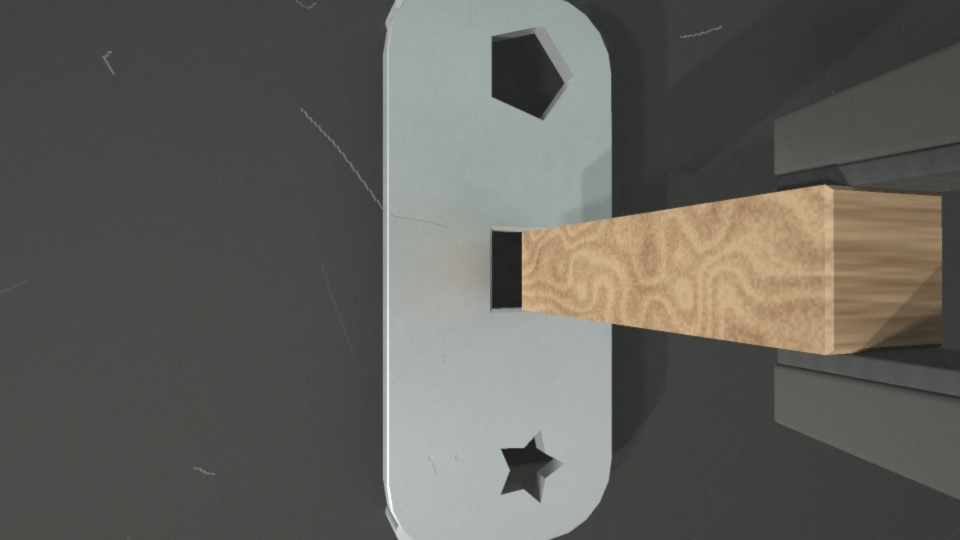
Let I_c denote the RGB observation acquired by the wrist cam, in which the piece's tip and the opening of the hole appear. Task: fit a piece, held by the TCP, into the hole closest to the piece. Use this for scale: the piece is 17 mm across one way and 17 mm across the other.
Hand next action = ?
It's lined up and straight, so push it straight in.
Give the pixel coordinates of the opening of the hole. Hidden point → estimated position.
(529,269)
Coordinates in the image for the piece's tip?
(555,271)
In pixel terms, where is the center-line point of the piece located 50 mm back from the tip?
(715,270)
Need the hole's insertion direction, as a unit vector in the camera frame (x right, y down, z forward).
[-0.34, 0.00, 0.94]
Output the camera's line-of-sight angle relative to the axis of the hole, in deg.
24.7°
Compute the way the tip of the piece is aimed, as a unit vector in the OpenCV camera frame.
[-0.34, 0.00, 0.94]
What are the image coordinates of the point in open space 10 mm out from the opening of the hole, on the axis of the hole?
(547,269)
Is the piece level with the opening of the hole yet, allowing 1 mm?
No
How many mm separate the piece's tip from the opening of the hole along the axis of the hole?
13 mm
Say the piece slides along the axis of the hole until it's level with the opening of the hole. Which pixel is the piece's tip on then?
(531,271)
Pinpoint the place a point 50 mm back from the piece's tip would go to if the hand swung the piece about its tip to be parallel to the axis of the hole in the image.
(715,271)
